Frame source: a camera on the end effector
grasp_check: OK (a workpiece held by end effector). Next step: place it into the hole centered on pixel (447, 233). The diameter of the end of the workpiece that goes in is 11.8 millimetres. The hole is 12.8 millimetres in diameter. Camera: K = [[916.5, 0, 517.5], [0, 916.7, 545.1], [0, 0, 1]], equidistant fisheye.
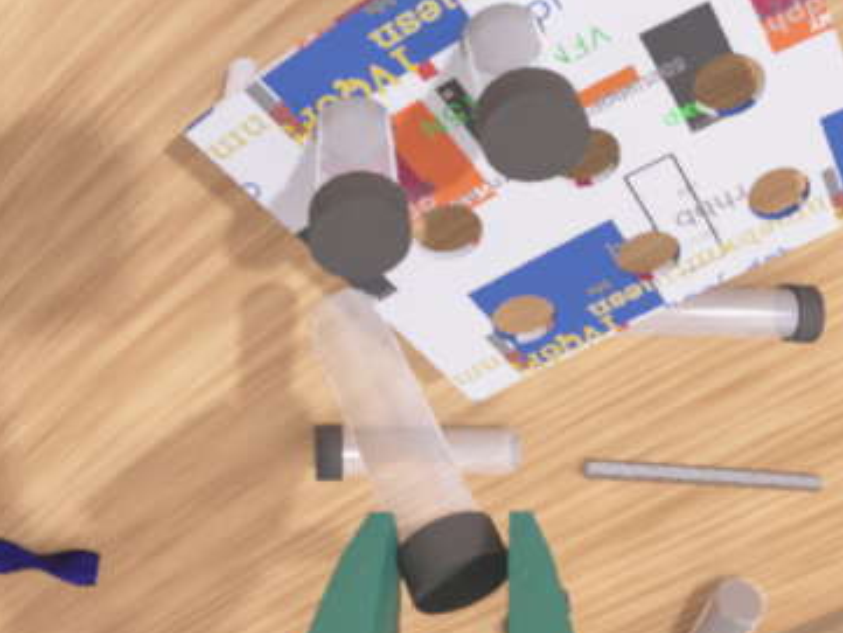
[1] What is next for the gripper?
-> Tilt the workpiece's tail end 15° left and 3° towards the camera, pivoting on its tip. Move the workpiece 19 mm right and 2 mm away from the camera. Then push it straight in.
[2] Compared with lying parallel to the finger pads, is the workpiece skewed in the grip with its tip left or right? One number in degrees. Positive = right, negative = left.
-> -24
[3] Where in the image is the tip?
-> (342,315)
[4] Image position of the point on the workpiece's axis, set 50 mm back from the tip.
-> (460,577)
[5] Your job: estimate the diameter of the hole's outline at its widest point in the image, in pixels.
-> 73 px
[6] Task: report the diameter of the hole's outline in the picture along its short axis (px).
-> 55 px
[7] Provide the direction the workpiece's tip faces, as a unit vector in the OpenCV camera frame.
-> [-0.40, -0.81, 0.43]
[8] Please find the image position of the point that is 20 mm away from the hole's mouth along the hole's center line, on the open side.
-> (461,309)
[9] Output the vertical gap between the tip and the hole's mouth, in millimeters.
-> 20 mm
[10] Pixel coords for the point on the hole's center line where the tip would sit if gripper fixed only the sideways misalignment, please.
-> (461,310)
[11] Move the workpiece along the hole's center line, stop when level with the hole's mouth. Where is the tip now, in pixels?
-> (339,236)
